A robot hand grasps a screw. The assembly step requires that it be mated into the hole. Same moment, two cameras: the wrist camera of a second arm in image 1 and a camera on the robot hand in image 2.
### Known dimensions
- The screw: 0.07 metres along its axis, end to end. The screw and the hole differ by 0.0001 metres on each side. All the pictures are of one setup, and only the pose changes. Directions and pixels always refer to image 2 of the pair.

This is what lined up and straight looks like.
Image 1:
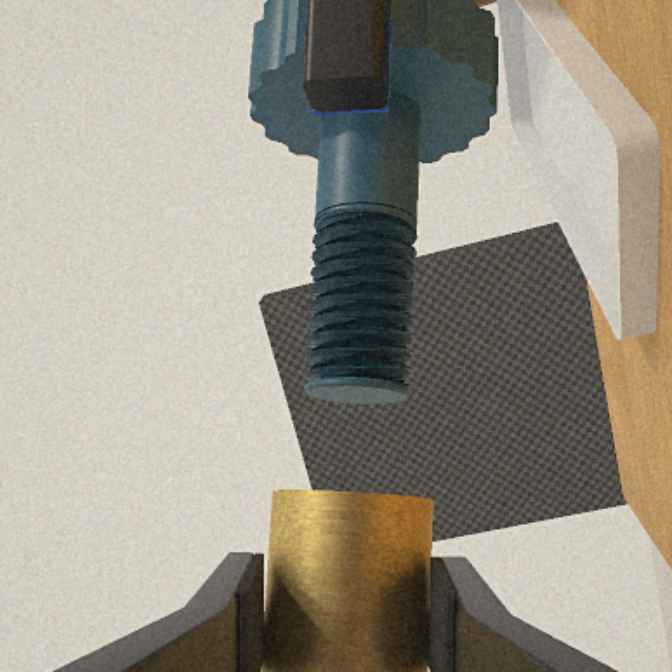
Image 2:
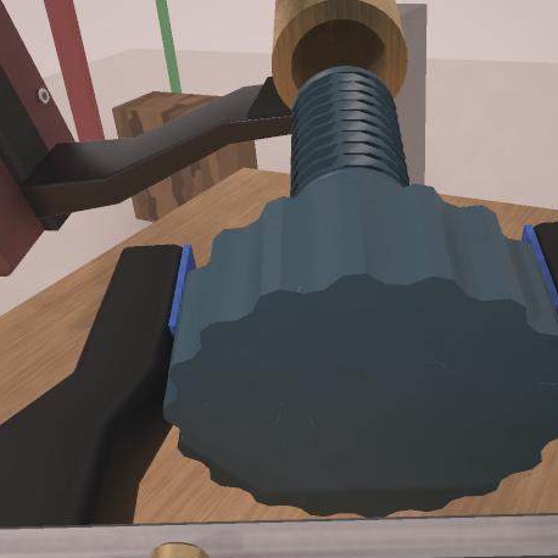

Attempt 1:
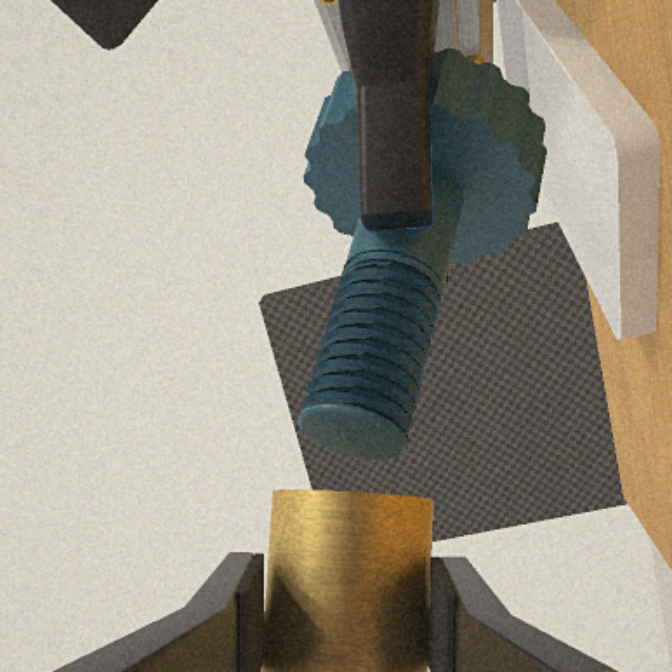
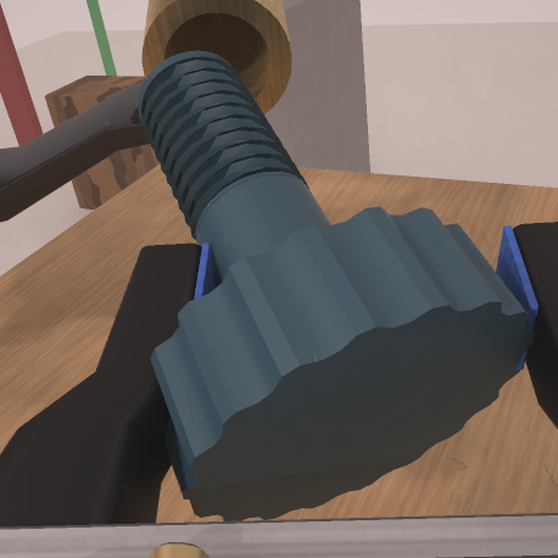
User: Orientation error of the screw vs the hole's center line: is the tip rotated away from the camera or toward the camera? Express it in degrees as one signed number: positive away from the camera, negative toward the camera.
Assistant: -5.3
